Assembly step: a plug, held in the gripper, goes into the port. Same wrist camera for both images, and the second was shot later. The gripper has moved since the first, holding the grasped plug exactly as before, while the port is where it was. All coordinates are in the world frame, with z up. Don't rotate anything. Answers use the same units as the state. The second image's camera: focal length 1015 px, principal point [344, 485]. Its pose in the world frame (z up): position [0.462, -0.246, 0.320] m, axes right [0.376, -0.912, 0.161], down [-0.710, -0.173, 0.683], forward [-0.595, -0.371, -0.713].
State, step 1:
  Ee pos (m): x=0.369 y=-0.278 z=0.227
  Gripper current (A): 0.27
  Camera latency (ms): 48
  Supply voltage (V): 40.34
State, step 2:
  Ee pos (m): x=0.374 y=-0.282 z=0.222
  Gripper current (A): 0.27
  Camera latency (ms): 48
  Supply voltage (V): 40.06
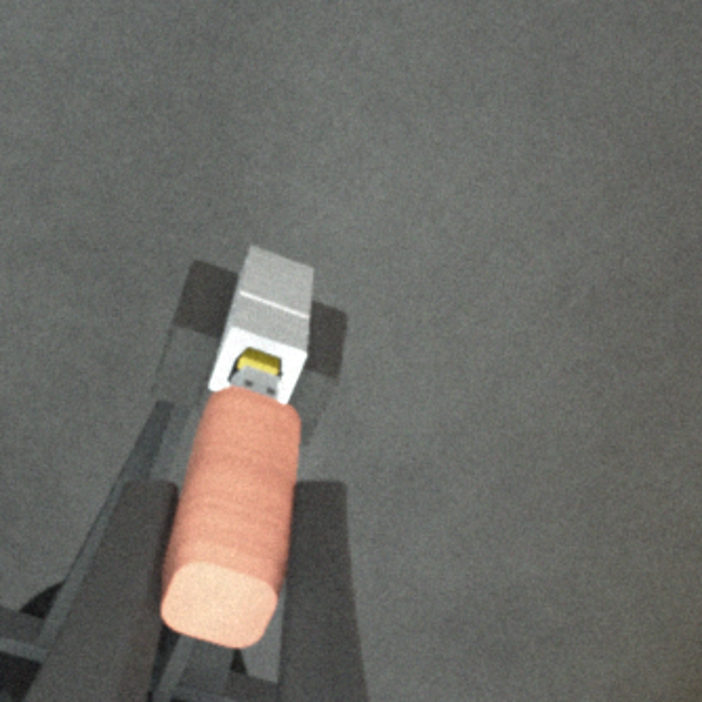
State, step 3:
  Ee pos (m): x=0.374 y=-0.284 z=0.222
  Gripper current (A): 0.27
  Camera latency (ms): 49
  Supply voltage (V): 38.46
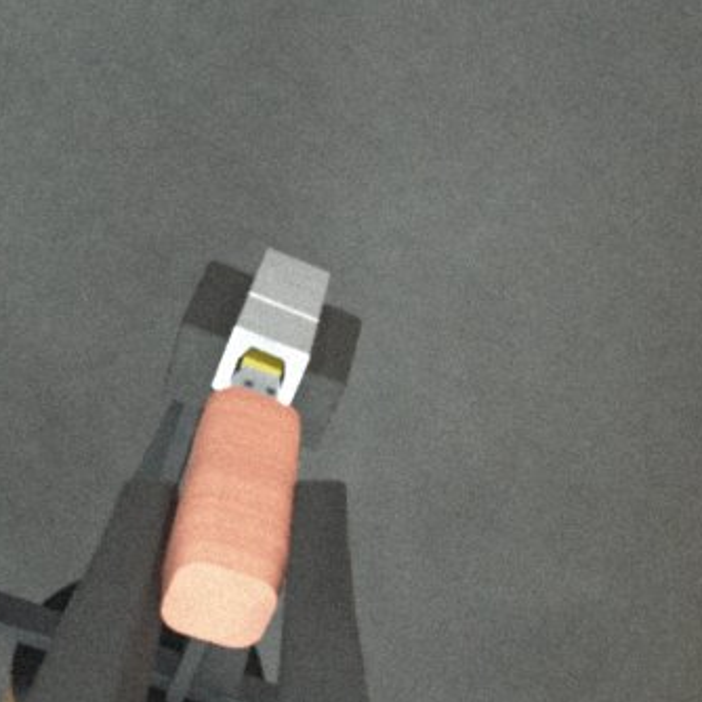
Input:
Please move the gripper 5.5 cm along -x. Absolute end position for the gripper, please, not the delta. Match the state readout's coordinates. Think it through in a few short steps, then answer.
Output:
Now at x=0.374 y=-0.284 z=0.222
Move by x=-0.055 y=0.000 z=0.000
x: 0.374 - 0.055 = 0.319
y: -0.284 + 0.000 = -0.284
z: 0.222 + 0.000 = 0.222
Final answer: x=0.319 y=-0.284 z=0.222
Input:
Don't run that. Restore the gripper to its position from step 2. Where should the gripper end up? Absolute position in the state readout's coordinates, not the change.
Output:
x=0.374 y=-0.282 z=0.222
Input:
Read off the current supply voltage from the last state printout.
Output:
38.46 V
